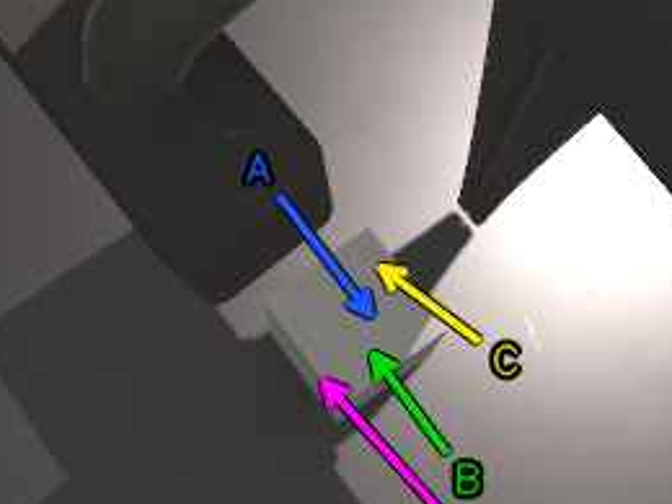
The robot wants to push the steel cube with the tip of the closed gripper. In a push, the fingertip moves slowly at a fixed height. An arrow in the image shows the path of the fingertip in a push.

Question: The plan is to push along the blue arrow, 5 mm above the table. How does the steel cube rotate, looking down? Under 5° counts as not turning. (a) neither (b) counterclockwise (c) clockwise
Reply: c
